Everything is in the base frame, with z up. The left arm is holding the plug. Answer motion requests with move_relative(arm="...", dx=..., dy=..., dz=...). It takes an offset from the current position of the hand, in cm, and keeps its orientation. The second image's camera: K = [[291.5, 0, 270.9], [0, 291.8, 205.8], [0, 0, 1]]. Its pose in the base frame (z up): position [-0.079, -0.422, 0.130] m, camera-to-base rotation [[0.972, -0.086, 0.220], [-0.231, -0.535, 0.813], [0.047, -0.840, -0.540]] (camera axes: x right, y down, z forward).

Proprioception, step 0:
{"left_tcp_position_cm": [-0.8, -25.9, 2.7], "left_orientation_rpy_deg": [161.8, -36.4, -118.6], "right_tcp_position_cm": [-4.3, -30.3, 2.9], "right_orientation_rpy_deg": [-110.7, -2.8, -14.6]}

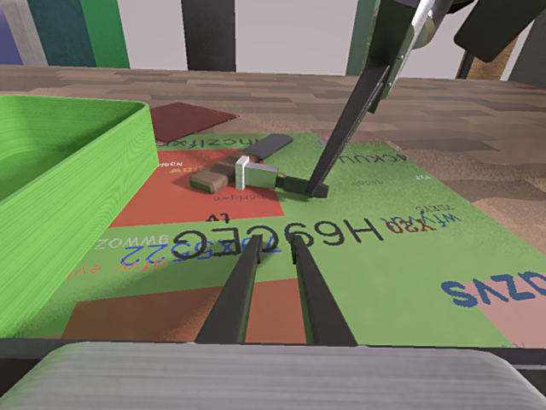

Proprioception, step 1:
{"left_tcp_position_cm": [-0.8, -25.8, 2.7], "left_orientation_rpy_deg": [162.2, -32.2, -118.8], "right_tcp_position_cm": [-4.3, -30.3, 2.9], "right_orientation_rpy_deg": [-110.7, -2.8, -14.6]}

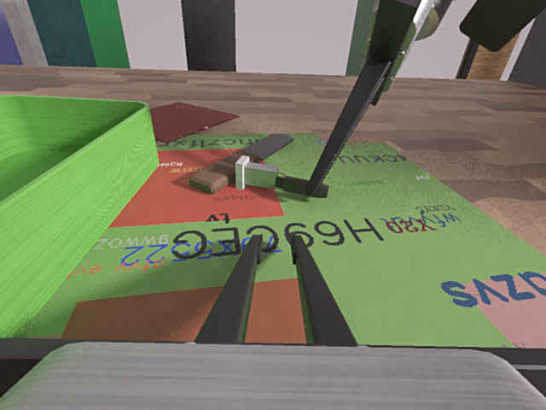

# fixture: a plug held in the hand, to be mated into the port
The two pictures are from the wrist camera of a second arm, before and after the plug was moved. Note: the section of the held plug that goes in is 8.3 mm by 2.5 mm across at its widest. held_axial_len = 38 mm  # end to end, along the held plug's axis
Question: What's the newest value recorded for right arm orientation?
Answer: [-110.7, -2.8, -14.6]
